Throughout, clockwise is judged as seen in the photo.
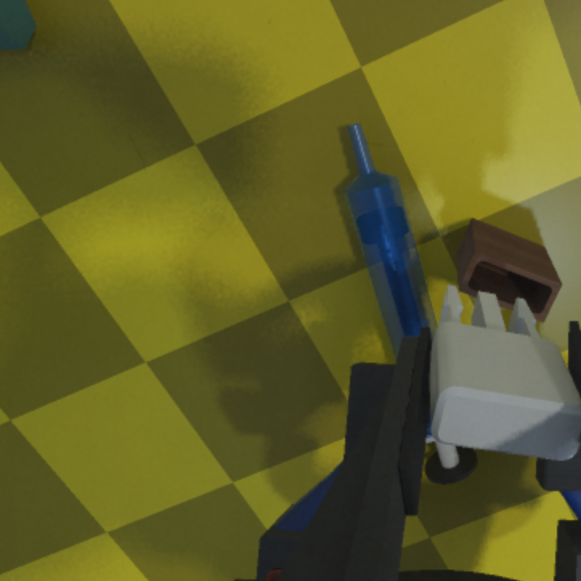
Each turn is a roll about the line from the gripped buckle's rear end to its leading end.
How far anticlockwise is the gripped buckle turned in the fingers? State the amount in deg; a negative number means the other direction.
-16
